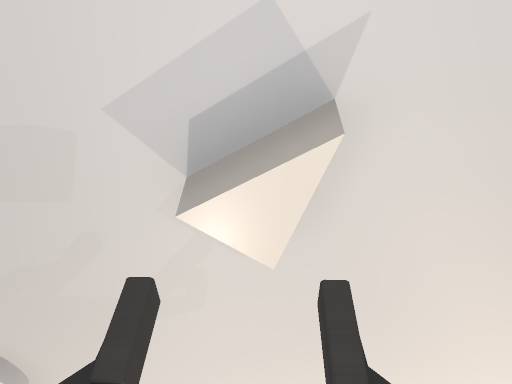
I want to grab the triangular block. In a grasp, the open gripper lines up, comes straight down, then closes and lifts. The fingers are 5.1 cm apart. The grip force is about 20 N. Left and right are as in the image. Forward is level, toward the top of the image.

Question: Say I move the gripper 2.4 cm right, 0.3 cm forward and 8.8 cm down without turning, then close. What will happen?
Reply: It's held firmly, and lifts cleanly.

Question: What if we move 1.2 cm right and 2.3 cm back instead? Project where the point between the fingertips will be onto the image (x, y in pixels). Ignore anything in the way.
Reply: (273, 332)

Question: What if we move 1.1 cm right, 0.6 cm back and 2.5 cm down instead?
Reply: (272, 246)
